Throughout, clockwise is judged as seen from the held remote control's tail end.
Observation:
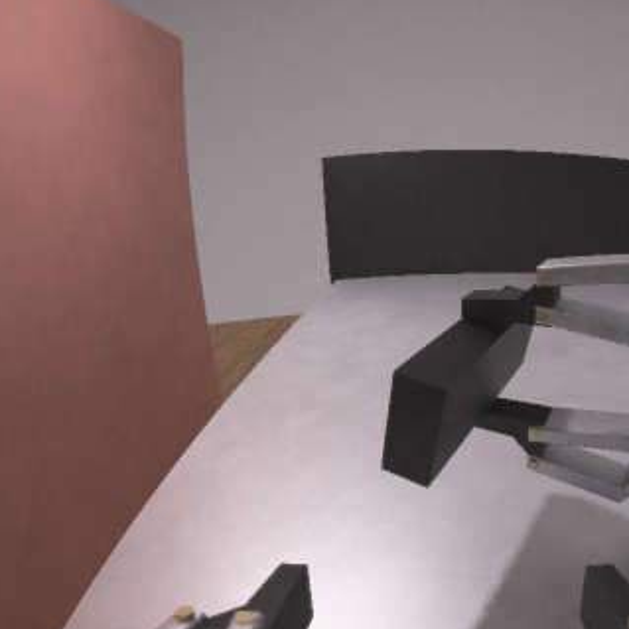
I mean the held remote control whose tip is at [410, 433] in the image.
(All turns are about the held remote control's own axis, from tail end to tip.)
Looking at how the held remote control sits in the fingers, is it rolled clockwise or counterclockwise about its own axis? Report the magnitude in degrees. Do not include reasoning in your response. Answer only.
12 degrees counterclockwise

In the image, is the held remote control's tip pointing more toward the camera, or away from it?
Toward
